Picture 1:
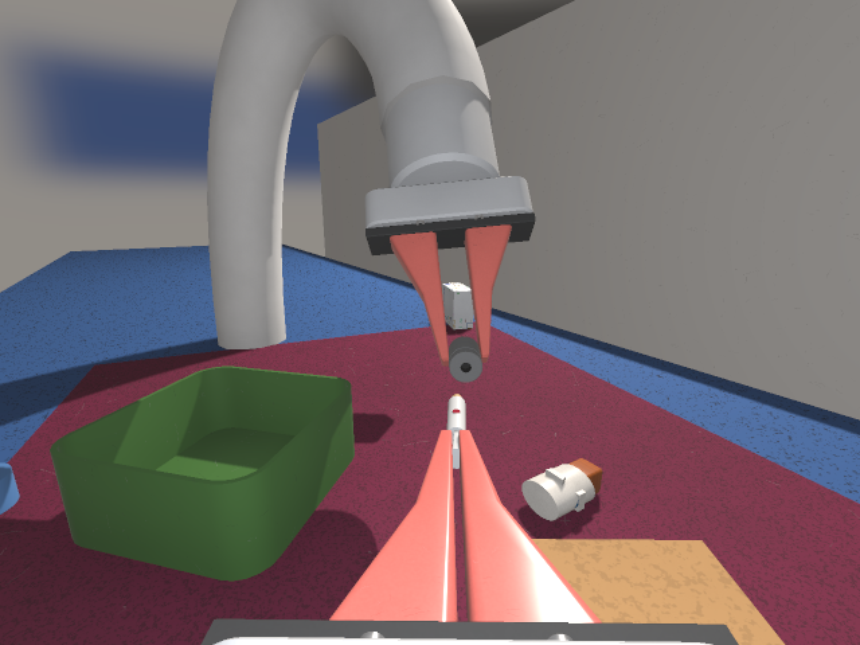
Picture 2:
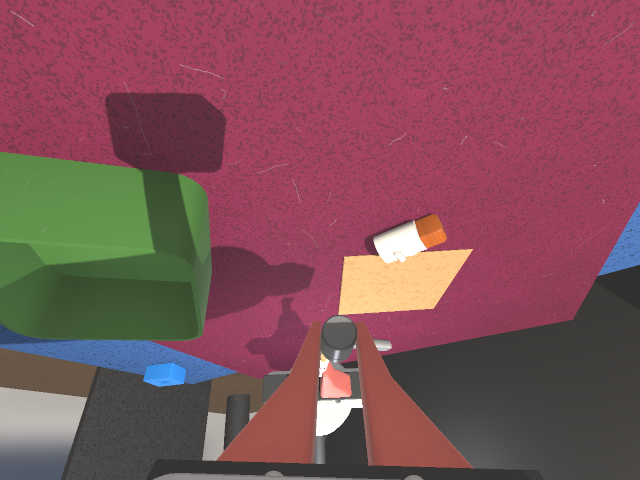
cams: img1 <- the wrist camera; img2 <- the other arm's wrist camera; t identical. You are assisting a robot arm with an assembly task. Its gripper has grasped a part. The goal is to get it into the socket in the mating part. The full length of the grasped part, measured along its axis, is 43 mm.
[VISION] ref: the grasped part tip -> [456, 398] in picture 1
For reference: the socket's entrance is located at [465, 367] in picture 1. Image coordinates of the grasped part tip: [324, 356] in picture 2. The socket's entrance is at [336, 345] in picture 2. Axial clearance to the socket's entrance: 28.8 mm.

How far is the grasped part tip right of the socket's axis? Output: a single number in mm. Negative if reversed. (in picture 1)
-5.5

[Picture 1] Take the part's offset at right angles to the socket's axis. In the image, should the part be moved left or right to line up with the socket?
Right

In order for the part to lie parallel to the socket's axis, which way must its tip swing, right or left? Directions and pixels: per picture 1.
left

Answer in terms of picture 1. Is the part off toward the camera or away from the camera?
away from the camera

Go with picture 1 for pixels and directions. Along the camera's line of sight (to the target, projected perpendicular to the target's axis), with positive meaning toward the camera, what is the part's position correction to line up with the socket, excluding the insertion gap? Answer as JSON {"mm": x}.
{"mm": 1.5}
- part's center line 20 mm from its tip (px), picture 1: [456, 422]
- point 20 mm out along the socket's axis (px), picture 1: [468, 385]
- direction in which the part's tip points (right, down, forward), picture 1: [0.07, -0.32, 0.95]
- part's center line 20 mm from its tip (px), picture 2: [322, 363]
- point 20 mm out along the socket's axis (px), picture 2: [334, 355]
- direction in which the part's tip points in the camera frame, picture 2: [0.06, -0.54, -0.84]
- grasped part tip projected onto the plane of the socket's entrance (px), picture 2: [326, 342]
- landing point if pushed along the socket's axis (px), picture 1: [455, 371]
